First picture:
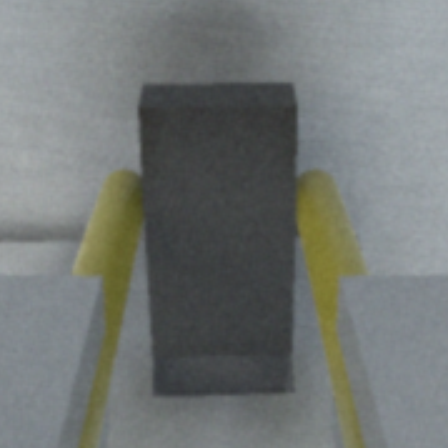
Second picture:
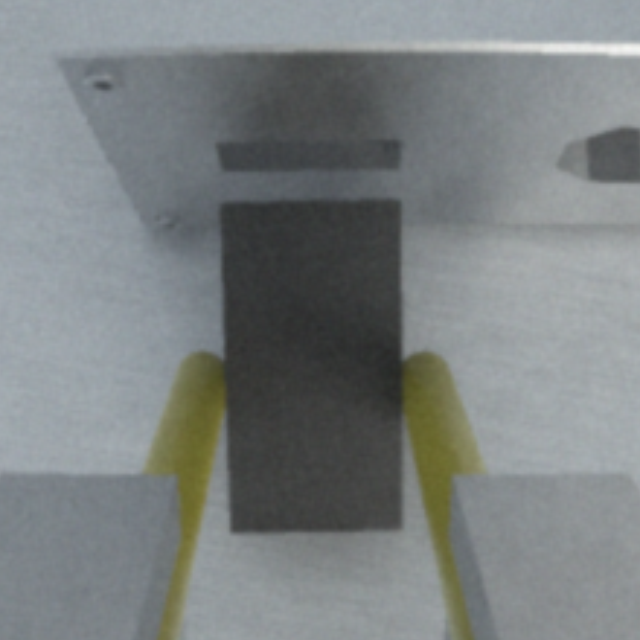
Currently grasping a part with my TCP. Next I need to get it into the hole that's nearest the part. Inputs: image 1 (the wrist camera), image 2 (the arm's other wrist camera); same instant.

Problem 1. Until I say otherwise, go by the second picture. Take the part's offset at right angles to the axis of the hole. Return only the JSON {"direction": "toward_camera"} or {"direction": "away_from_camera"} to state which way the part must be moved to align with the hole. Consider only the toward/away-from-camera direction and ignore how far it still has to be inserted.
{"direction": "toward_camera"}
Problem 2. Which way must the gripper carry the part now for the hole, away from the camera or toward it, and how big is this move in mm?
Toward the camera, 3 mm.
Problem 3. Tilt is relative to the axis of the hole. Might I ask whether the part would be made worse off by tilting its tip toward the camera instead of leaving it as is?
Yes
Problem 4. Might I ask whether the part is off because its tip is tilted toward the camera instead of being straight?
Yes
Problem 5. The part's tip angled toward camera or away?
toward
